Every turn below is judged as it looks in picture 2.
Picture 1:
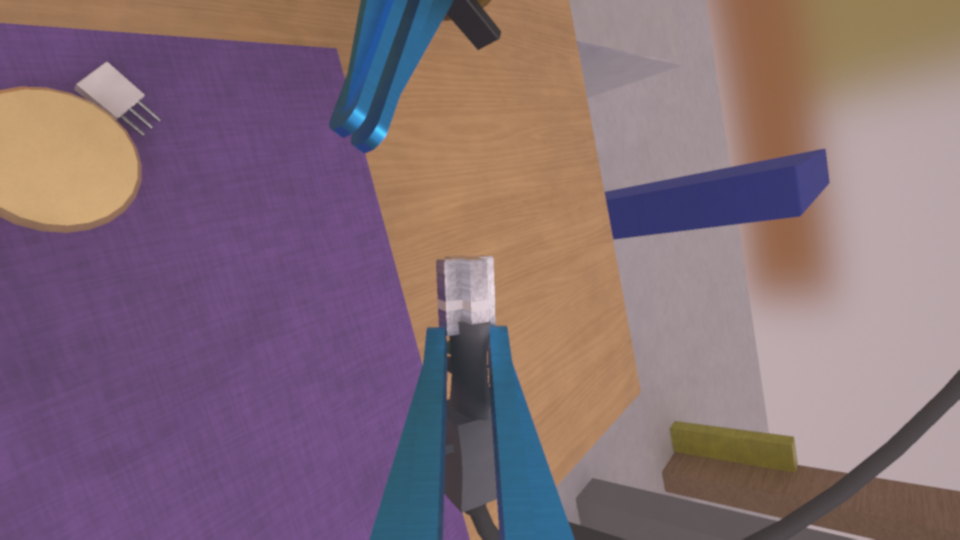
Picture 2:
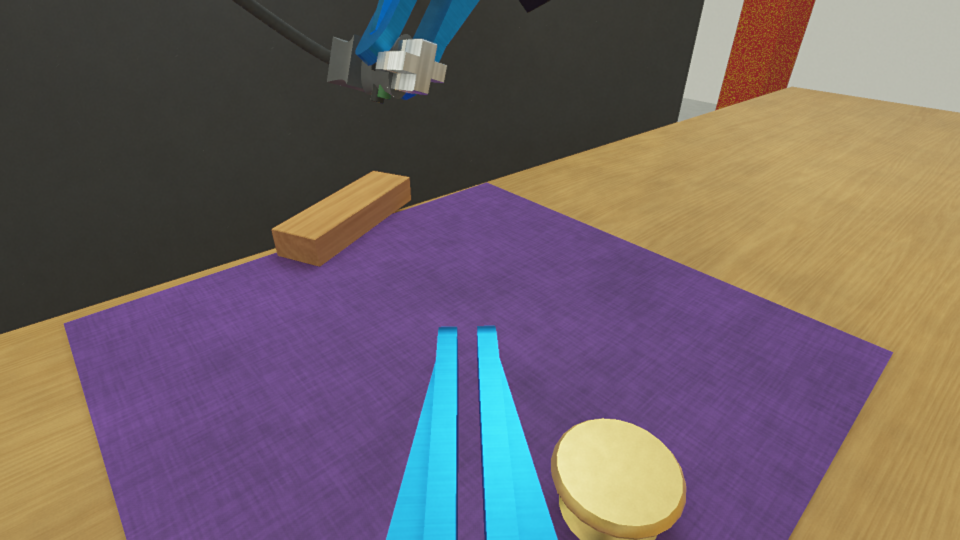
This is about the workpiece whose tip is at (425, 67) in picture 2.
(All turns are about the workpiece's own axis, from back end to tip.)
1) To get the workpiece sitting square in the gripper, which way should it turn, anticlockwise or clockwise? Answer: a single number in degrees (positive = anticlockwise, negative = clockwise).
-28
